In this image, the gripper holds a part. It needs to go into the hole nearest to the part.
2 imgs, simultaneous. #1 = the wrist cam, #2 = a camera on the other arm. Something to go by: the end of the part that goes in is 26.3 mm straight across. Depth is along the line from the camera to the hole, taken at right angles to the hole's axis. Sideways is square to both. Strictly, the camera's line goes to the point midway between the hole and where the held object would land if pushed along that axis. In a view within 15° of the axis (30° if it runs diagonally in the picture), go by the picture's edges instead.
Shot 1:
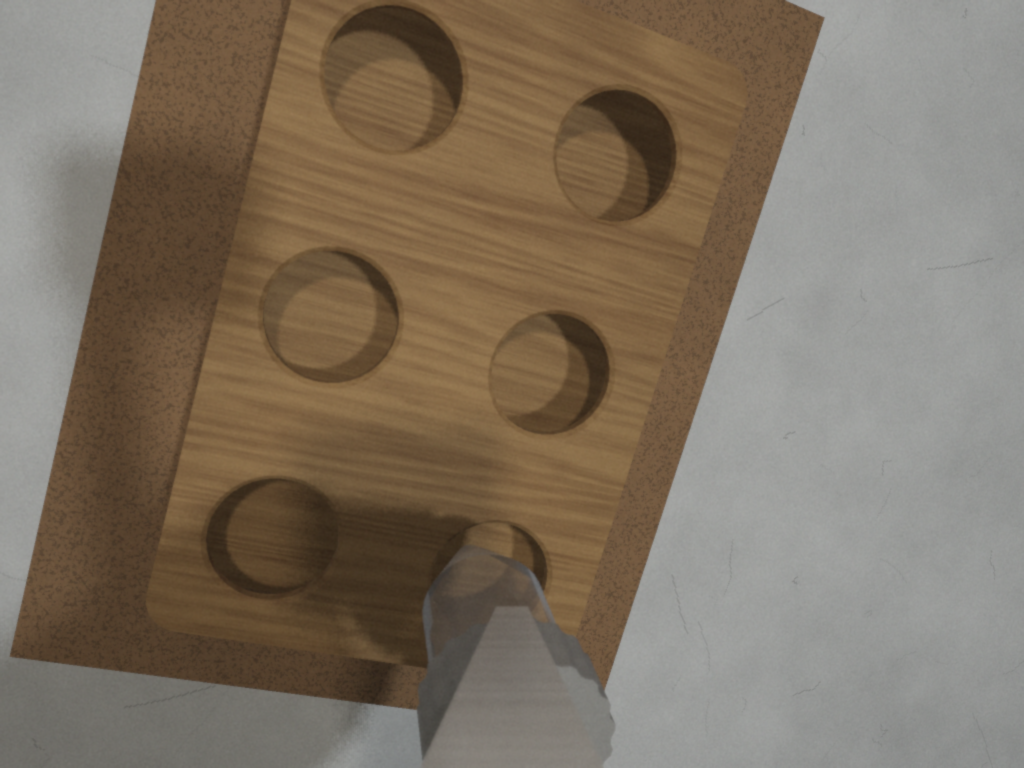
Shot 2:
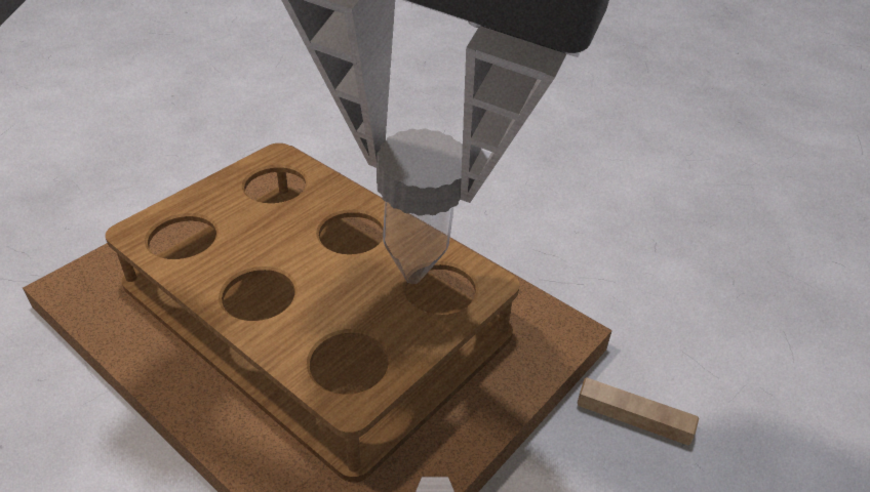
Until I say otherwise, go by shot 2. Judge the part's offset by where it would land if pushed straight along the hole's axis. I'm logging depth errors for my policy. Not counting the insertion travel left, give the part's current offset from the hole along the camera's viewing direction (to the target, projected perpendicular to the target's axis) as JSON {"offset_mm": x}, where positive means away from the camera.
{"offset_mm": -2.2}
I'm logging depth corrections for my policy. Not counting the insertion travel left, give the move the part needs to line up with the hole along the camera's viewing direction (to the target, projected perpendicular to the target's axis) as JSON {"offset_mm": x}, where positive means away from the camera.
{"offset_mm": 2.2}
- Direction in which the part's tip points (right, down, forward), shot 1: [-0.18, -0.28, 0.94]
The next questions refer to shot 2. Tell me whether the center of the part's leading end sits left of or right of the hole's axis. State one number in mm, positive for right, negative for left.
-11.9
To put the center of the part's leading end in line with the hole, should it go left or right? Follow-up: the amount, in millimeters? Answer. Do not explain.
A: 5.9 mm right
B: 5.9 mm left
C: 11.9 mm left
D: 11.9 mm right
D
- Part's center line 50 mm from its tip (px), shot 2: (420, 189)
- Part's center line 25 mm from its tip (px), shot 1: (484, 613)
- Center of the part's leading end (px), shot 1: (469, 556)
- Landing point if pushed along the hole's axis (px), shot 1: (464, 545)
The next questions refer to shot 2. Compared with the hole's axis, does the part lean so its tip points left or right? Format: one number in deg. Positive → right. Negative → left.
-3
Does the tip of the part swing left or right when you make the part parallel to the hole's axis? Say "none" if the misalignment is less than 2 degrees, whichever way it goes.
Right
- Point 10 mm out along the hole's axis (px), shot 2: (441, 269)
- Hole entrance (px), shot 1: (491, 580)
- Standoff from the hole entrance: 6.9 mm
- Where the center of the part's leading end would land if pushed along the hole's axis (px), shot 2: (412, 289)
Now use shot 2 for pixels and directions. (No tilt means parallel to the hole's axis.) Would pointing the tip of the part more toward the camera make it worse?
No
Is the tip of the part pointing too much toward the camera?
No
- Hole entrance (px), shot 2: (440, 286)
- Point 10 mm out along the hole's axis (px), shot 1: (499, 598)
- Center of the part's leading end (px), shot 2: (412, 278)
